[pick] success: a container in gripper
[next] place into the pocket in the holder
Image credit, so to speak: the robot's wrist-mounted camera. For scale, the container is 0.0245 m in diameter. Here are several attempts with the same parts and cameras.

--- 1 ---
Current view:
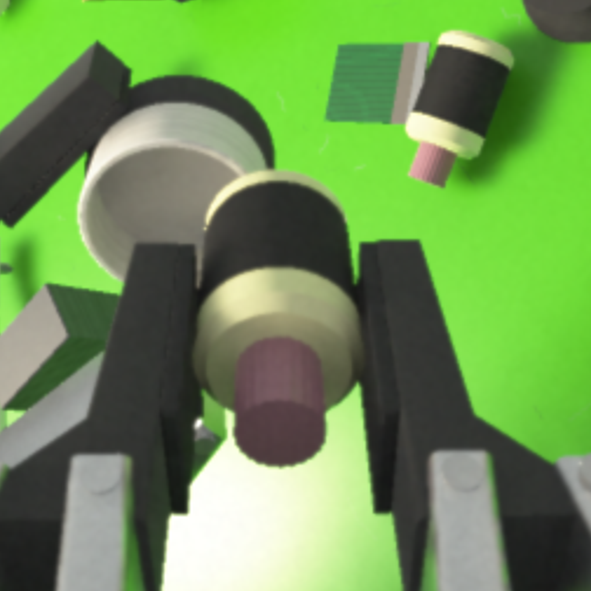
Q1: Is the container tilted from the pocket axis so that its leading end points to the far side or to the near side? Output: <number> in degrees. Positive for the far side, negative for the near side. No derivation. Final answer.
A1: 0
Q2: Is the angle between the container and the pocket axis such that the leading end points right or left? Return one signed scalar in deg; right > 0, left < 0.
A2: 0
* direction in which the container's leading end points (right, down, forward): [0.01, -0.47, 0.88]
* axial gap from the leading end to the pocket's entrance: 0.2 mm

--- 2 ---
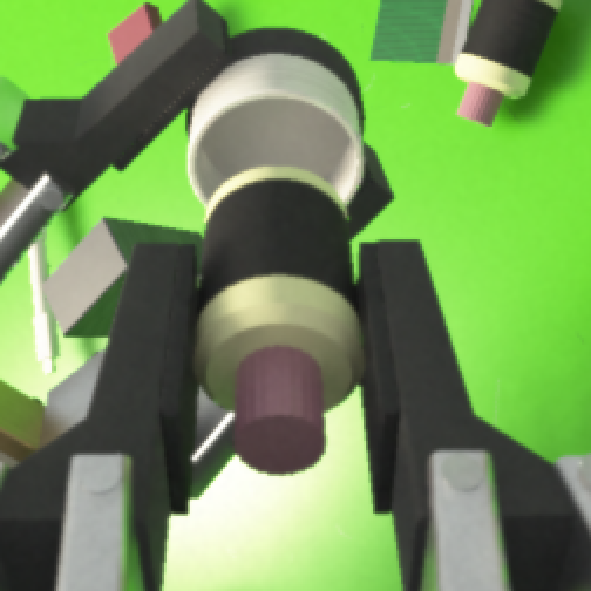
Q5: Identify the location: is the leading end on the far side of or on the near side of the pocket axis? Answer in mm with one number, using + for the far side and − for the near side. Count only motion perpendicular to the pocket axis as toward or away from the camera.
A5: 0.0
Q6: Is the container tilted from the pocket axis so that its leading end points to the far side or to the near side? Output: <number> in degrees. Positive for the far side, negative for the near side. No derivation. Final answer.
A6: 0
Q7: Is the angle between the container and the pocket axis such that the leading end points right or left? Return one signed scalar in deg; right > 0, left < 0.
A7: 0
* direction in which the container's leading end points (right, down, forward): [0.01, -0.54, 0.84]
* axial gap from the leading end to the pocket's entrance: 15.2 mm

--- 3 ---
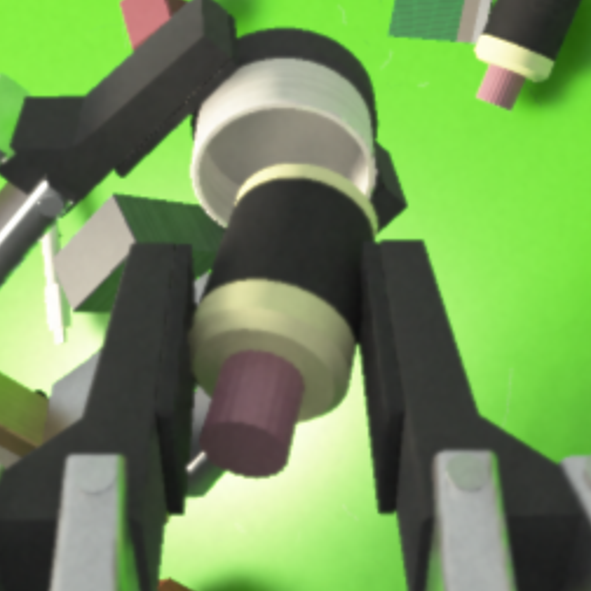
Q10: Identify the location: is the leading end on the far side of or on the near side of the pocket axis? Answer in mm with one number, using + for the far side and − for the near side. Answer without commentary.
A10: +0.9
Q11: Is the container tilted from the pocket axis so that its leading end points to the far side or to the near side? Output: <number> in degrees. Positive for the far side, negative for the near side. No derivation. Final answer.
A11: 0
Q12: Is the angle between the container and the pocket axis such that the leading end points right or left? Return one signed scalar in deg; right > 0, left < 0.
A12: +11
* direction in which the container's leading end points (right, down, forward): [0.22, -0.58, 0.79]
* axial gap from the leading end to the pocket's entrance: 8.6 mm

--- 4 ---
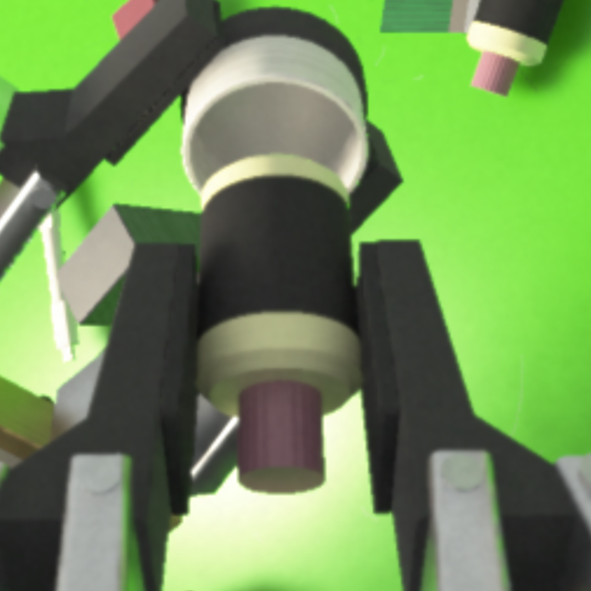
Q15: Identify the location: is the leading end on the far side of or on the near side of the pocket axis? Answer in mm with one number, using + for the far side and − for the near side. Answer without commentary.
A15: -0.1
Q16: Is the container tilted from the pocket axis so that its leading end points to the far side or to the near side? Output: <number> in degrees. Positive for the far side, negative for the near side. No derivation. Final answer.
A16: -17
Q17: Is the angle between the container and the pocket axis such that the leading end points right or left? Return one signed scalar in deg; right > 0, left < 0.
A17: 0
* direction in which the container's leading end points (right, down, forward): [-0.01, -0.79, 0.62]
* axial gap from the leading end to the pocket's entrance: 10.3 mm
